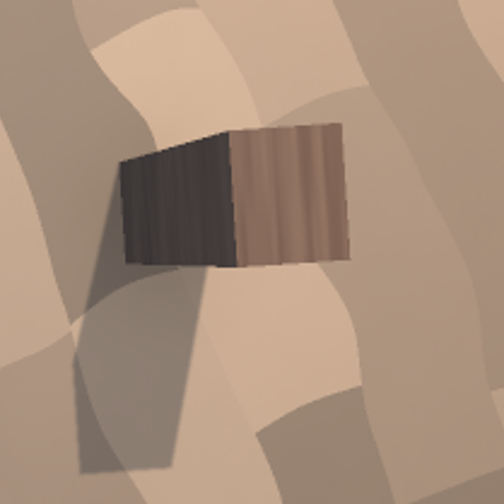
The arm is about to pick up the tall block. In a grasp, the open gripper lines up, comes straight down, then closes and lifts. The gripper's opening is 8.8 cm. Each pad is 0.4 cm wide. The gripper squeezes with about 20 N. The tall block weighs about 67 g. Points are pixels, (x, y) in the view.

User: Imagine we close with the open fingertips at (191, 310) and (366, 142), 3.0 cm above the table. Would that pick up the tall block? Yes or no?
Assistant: No
